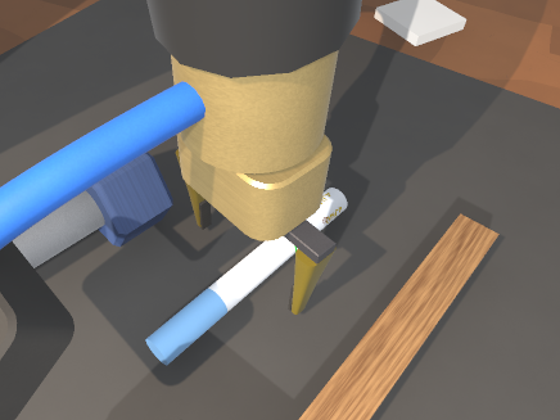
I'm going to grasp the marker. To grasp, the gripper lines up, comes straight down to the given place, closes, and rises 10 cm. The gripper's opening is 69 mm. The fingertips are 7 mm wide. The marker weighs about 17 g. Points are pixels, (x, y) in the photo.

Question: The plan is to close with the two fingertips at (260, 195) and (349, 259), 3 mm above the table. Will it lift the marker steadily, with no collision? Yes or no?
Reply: Yes
